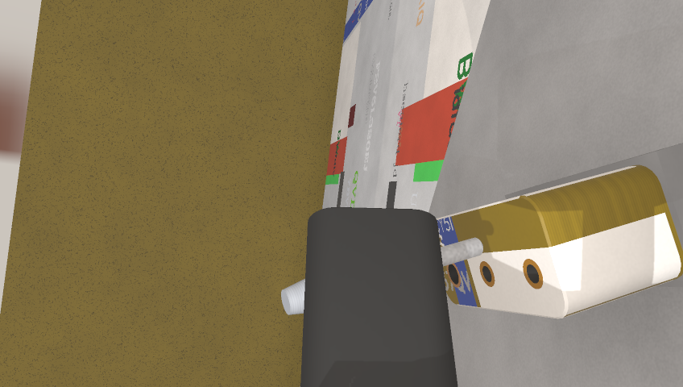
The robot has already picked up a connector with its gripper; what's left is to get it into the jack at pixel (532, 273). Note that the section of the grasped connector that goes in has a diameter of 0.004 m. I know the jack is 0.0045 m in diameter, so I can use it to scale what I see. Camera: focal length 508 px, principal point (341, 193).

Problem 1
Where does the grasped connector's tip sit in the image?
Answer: (478, 245)

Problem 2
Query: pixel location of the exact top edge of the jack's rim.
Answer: (529, 264)

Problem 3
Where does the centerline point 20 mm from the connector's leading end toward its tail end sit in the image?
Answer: (401, 268)

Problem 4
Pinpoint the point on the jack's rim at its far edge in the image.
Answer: (527, 275)

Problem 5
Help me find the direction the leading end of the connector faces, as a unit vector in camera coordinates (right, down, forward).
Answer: [0.89, -0.18, 0.41]

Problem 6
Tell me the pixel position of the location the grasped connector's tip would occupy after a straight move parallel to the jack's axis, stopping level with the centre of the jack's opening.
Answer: (529, 231)

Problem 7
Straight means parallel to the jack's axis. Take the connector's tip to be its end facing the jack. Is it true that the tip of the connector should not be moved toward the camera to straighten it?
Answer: No

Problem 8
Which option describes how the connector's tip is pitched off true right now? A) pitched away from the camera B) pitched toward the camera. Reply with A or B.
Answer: A

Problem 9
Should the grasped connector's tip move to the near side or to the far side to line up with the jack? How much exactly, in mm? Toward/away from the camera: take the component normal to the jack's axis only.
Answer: Far side, 5 mm

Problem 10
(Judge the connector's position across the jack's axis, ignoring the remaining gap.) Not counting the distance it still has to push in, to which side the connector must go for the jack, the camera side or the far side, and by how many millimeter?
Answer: To the far side, 5 mm.
